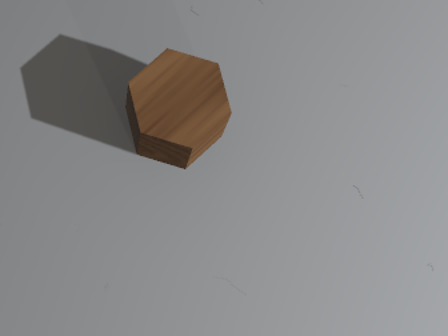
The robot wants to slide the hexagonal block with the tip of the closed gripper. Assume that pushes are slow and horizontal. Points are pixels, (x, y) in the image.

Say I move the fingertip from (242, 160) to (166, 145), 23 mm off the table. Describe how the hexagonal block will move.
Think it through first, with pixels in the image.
In the image, it goes mostly left.
The center of mass is at (176, 110). Projected to the push's height, it's at (178, 103).
The push's line passes below the center of mass.
Pushing left, below the center of mass, turns it clockwise.
Answer: It slides, and turns clockwise by about 30° (seen from above).
